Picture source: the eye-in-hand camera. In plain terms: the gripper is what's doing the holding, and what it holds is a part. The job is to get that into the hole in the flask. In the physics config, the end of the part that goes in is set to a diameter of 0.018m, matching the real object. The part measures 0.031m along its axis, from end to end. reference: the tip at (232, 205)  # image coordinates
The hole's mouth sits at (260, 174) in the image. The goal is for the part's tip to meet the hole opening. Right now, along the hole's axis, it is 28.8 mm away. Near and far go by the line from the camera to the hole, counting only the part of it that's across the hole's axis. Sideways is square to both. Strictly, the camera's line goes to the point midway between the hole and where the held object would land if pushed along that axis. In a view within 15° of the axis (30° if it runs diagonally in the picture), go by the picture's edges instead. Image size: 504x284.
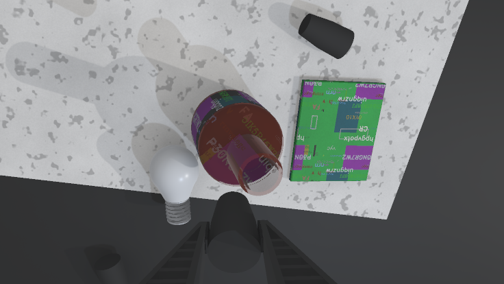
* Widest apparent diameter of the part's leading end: 32 px
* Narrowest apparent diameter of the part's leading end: 27 px
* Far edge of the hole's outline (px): (268, 189)
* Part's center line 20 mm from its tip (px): (233, 234)
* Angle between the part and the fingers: 15 degrees
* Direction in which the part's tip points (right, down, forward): [0.00, -0.46, 0.89]
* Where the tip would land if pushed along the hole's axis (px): (221, 178)
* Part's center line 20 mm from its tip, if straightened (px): (243, 229)
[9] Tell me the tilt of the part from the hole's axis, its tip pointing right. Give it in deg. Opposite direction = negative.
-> 12
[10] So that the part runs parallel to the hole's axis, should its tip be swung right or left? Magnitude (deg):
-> Left, 12 degrees
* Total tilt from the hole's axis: 12 degrees
